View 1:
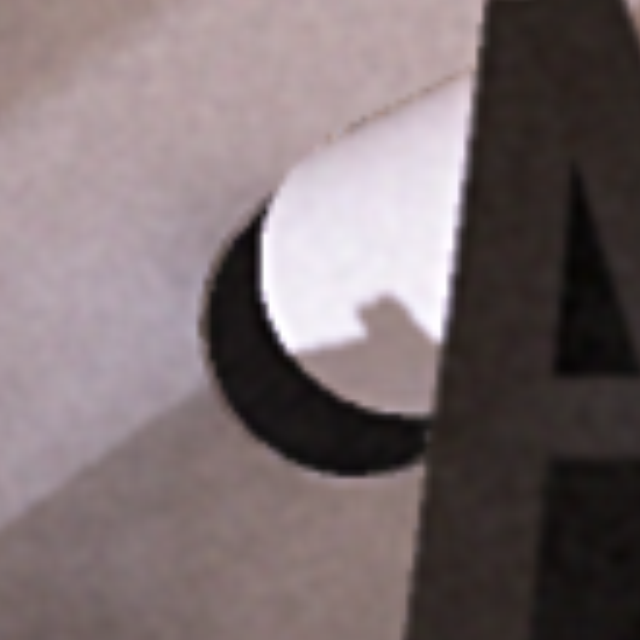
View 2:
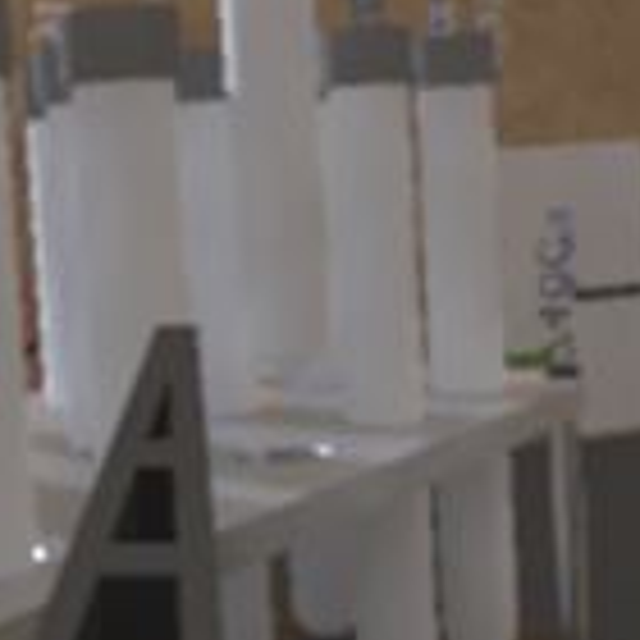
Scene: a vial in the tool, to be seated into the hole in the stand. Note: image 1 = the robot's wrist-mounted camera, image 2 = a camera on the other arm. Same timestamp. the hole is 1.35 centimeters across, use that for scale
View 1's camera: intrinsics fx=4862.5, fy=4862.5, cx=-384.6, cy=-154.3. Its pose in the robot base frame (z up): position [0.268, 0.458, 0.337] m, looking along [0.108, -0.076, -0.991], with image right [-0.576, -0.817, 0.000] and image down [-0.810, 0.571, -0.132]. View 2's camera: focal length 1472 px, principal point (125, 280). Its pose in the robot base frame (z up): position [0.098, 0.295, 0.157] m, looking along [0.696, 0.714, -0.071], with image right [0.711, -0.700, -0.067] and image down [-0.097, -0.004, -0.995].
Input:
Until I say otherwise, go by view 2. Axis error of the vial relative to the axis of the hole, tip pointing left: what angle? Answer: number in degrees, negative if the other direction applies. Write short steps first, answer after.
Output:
Tip at (289, 369)
30 mm back along its center line: (276, 155)
If it were straight, that would be at (276, 155)
The difference has a component of 0.0 px left
At about 7.25 px/mm, that's 0.0 / 7.25 = 0.0 mm
Its tail end leans asin(0.0 / 30) = 0° that way
So: 0
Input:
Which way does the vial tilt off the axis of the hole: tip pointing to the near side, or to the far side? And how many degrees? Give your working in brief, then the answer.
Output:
If it were straight, the vial would be seen about 82° from end-on
It's seen about 82° from end-on
Its tail end leans 82 - 82 = 0°
So: 0 degrees
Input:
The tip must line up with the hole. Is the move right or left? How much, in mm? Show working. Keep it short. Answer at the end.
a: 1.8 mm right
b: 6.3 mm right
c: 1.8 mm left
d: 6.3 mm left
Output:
Tip at (289, 369), hole at (280, 454)
Gap along the axis ≈ 11.8 mm
Pushed straight in, it lands at (294, 452)
Its miss has a component of 13.1 px right
Scale that way ≈ 7.16 px/mm
Offset = 13.1 / 7.16 = 1.8 mm
So: c
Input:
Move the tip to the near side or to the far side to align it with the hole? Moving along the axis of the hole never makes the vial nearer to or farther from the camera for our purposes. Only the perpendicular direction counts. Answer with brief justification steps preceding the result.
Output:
Tip at (289, 369), hole at (280, 454)
Gap along the axis ≈ 11.8 mm
Pushed straight in, it lands at (294, 452)
Its miss has a component of 1.3 px to the far side
Scale that way ≈ 1.38 px/mm
Offset = 1.3 / 1.38 = 0.9 mm
So: Near side
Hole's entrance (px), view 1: (356, 327)
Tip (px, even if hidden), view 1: (387, 270)
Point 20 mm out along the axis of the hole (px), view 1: (430, 311)
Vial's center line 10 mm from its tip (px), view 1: (425, 259)
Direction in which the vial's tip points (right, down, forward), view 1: [0.00, 0.13, 0.99]
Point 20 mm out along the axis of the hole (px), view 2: (272, 312)
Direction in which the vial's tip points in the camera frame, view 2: [0.07, 1.00, 0.07]
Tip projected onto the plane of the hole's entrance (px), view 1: (346, 282)
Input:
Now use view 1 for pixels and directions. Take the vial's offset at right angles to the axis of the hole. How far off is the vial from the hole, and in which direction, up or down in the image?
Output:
2.0 mm up
